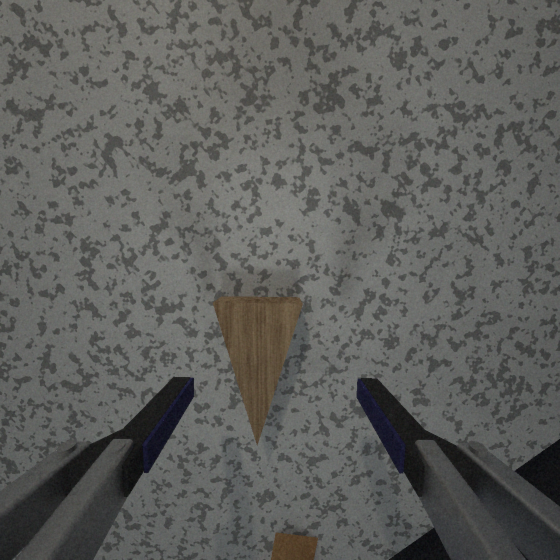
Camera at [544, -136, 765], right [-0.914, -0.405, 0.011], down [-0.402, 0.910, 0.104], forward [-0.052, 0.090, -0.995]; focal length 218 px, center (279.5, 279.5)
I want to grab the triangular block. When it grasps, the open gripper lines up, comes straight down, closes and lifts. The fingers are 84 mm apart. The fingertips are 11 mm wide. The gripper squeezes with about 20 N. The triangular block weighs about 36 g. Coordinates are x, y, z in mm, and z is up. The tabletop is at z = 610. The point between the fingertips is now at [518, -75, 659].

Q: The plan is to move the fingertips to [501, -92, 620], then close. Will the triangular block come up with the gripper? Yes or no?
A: No

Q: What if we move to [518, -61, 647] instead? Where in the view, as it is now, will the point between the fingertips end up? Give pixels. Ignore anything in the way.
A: [266, 395]

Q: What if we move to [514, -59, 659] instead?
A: [270, 414]

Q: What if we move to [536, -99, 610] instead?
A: [266, 308]
